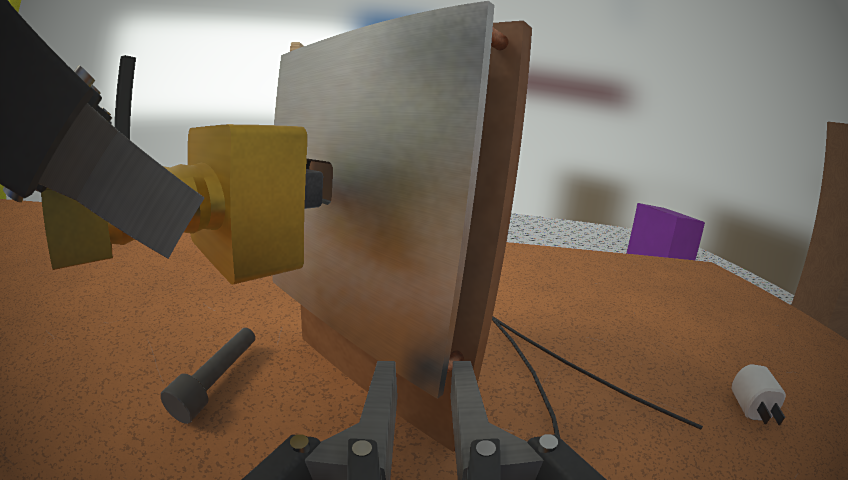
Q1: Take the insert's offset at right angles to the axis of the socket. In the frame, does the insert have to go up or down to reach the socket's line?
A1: It has to go up in the frame.
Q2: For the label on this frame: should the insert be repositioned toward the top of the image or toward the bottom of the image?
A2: Top
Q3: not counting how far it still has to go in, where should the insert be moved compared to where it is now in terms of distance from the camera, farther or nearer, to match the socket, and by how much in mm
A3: farther, 5 mm
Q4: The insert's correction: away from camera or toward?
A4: Away from the camera.
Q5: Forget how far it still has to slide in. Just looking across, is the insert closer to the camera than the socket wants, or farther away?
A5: closer
